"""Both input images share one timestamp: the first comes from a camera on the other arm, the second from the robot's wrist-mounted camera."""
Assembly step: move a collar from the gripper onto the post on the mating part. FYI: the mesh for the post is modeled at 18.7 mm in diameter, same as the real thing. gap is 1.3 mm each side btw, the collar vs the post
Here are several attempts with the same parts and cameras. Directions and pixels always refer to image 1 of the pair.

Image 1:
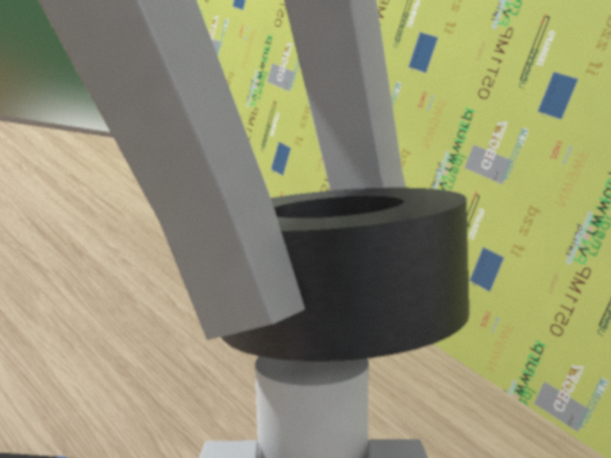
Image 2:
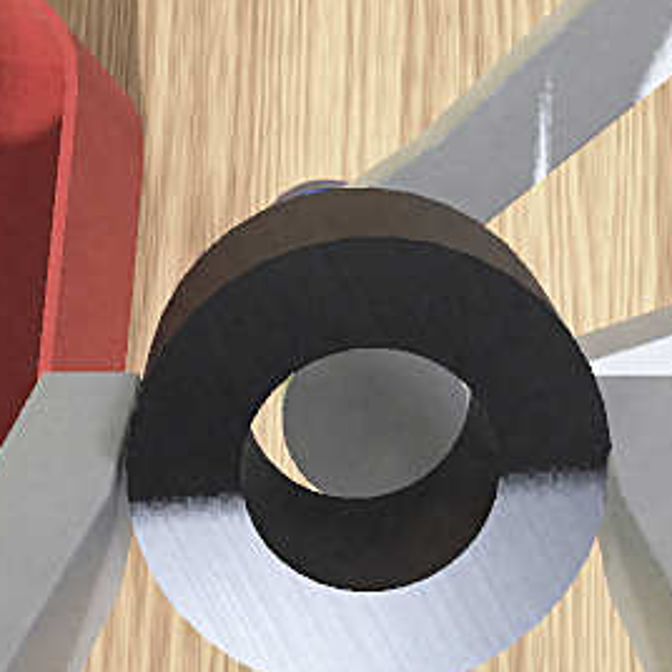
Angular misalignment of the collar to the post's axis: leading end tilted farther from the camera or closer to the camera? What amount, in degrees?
3° closer
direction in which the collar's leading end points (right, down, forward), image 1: [0.09, 0.95, 0.29]
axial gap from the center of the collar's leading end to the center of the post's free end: 7.2 mm

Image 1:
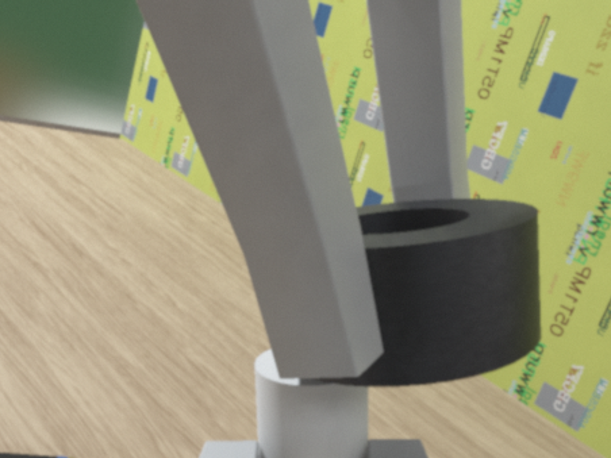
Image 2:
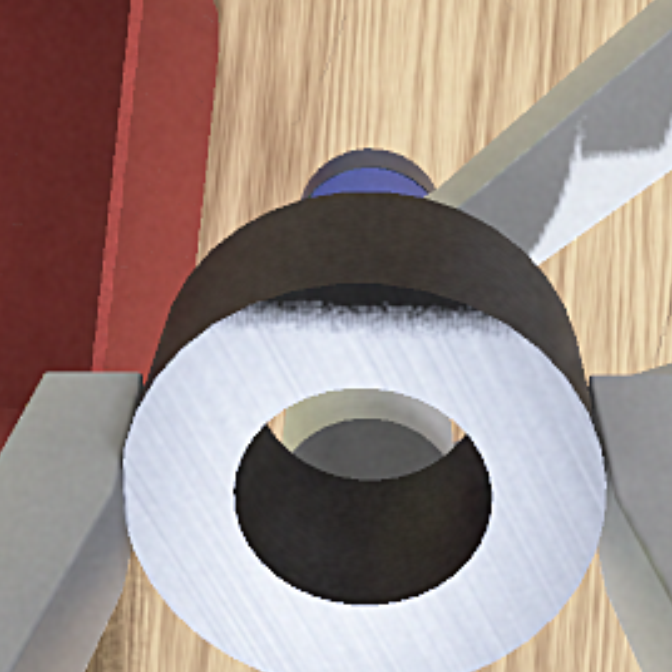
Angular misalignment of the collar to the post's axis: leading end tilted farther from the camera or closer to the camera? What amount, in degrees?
3° closer
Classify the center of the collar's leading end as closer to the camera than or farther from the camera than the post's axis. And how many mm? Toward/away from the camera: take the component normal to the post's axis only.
6.1 mm closer
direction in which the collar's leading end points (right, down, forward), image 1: [0.11, 0.96, 0.27]
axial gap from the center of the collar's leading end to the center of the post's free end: 6.3 mm

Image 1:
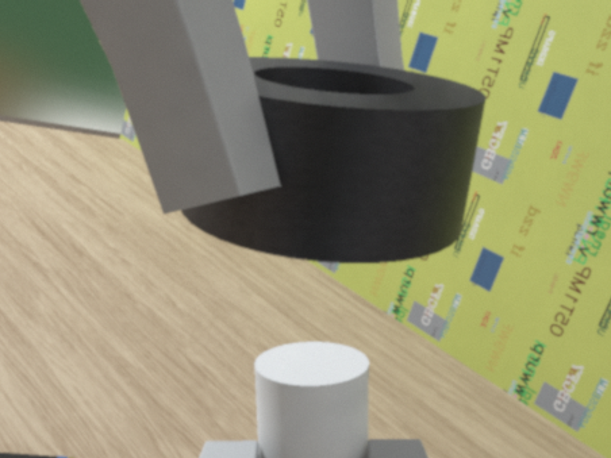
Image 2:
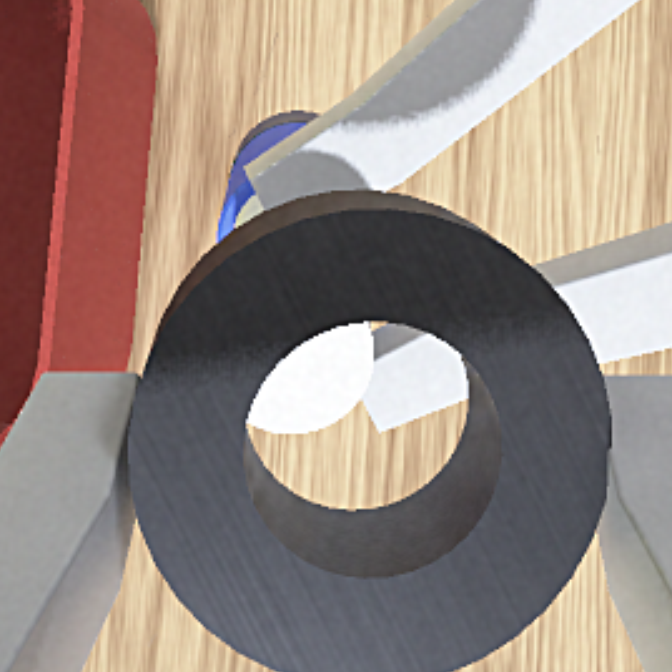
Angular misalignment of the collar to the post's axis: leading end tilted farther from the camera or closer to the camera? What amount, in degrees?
6° farther
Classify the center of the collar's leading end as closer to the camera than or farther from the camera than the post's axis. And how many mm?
8.1 mm closer
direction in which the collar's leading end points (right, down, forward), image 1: [-0.08, 0.90, 0.43]
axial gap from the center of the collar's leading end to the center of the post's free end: 26.4 mm

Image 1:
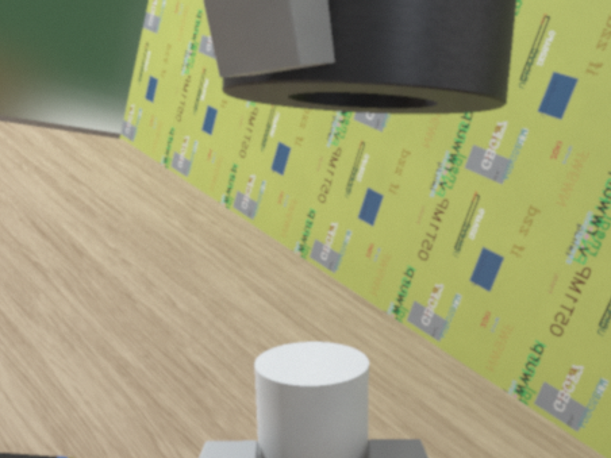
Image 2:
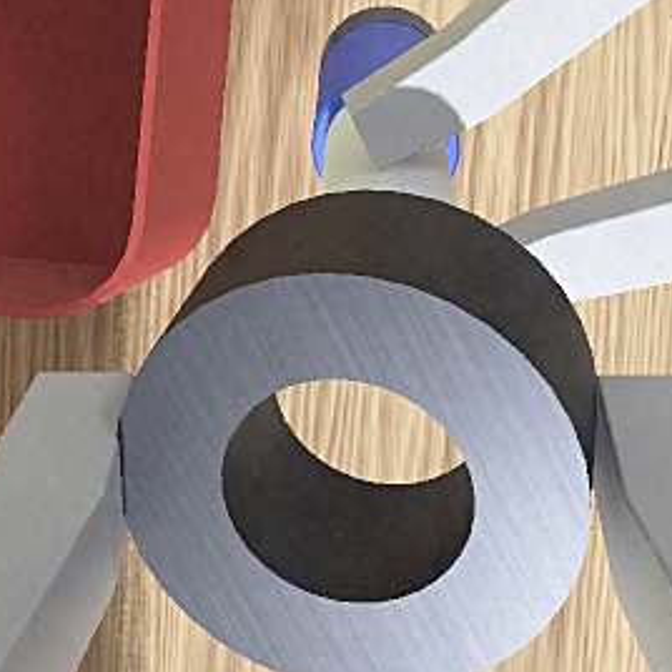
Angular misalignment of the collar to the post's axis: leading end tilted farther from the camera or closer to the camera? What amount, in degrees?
9° closer
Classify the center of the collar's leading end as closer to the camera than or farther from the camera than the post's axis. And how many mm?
2.8 mm closer
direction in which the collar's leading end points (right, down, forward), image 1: [-0.05, 0.98, 0.19]
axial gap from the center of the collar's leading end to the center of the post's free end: 41.3 mm

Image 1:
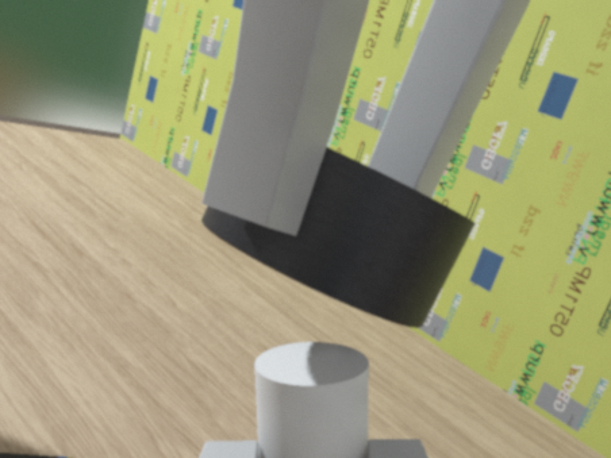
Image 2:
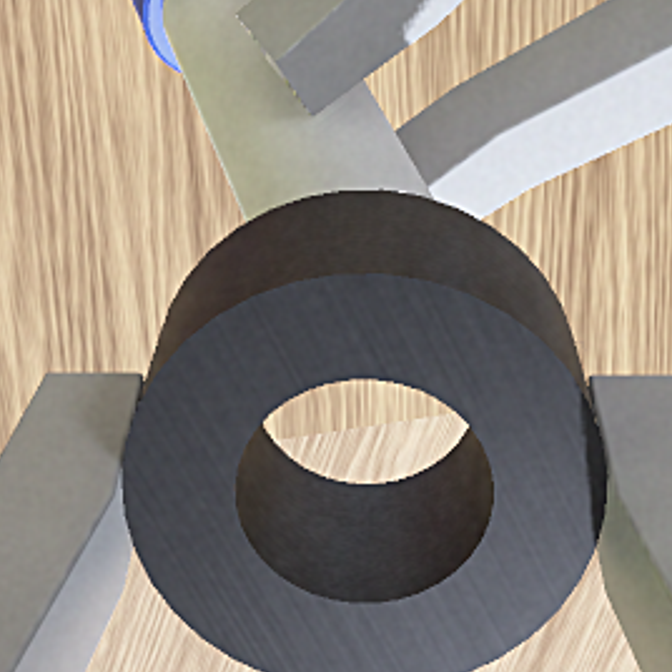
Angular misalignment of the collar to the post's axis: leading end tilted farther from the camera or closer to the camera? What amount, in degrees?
9° closer
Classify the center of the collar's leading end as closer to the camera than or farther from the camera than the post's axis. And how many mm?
5.1 mm farther
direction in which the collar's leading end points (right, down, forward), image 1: [-0.43, 0.89, 0.17]
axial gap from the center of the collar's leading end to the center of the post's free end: 13.8 mm
